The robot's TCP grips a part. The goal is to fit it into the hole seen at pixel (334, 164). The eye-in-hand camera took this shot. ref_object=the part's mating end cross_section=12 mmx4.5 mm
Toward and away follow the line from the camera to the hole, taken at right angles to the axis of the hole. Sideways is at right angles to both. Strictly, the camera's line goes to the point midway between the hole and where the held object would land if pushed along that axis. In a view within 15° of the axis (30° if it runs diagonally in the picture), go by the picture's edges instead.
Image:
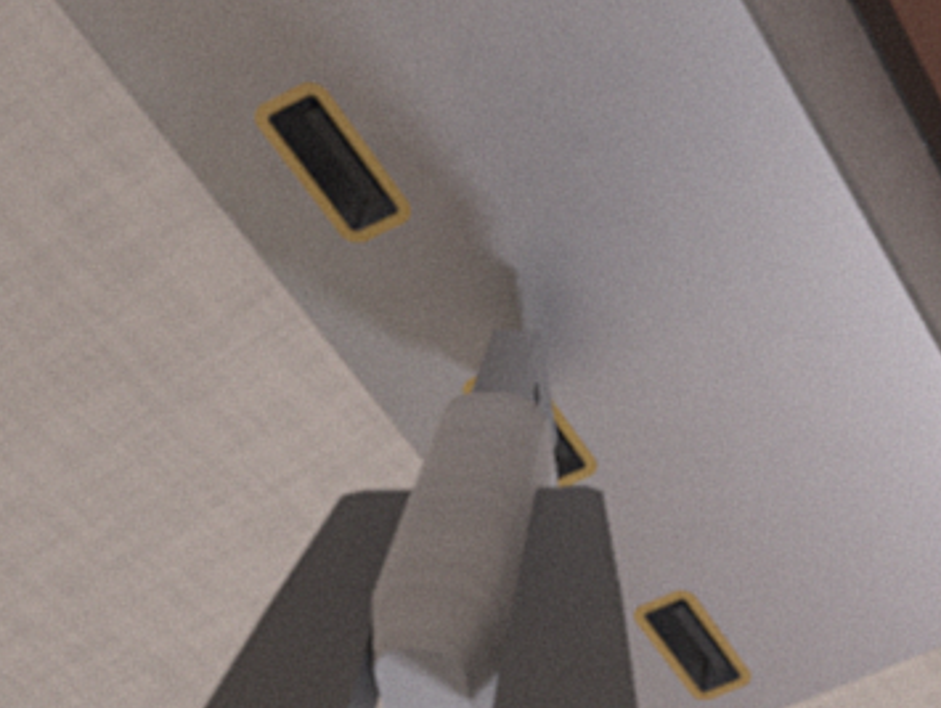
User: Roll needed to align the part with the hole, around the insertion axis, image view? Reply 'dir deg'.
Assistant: ccw 26

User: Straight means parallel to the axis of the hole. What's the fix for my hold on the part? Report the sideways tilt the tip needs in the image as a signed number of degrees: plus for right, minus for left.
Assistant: -2°

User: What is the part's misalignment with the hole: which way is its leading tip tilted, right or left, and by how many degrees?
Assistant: Right, 2 degrees

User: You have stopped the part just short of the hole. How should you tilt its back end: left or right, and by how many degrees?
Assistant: Right, 2°

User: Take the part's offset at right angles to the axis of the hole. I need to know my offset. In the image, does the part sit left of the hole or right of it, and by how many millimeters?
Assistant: Right of it, 21.5 mm

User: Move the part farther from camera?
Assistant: No

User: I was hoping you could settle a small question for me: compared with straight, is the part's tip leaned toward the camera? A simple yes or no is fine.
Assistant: Yes

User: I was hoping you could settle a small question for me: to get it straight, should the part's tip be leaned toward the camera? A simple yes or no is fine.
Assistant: No
